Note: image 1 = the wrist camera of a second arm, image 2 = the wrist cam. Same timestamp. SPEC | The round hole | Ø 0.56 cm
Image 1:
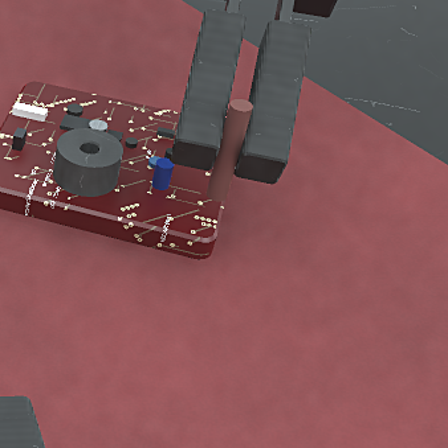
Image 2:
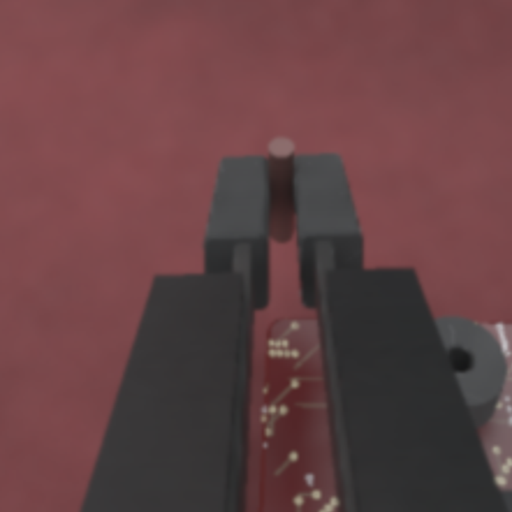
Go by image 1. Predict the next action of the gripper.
Shift the gripped cylinder 35.9 mm to the left and 24.6 mm further from the camera. Then guide it straight in.
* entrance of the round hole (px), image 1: x=90, y=147
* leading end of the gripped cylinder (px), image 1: x=216, y=194
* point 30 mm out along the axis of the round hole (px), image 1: x=104, y=58
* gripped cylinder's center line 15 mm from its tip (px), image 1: x=229, y=148
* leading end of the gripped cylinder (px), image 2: x=281, y=233
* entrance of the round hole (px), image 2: x=459, y=358
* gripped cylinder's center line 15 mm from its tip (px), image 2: x=281, y=189
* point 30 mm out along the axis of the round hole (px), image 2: x=480, y=271
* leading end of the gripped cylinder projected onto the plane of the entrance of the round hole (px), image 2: x=282, y=262
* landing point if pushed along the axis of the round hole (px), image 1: x=207, y=225
